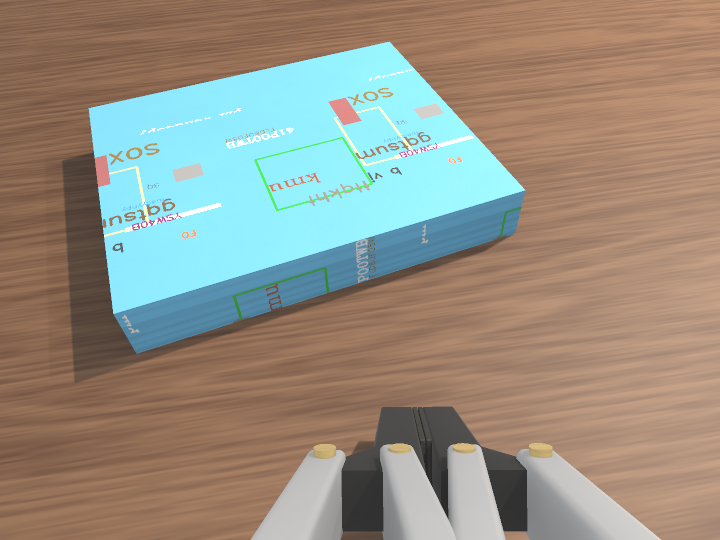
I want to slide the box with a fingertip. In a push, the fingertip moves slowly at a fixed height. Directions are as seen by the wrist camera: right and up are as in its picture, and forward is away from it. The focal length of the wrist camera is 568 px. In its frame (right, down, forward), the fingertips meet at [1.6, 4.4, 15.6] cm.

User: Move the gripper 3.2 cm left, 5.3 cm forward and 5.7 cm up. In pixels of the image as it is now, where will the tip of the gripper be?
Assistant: [317, 233]

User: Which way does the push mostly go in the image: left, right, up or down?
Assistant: up

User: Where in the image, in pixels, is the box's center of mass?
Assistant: [288, 166]

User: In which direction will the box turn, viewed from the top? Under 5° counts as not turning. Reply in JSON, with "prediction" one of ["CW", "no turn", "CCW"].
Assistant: {"prediction": "no turn"}

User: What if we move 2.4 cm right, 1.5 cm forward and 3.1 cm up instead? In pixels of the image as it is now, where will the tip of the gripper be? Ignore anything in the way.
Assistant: [491, 310]
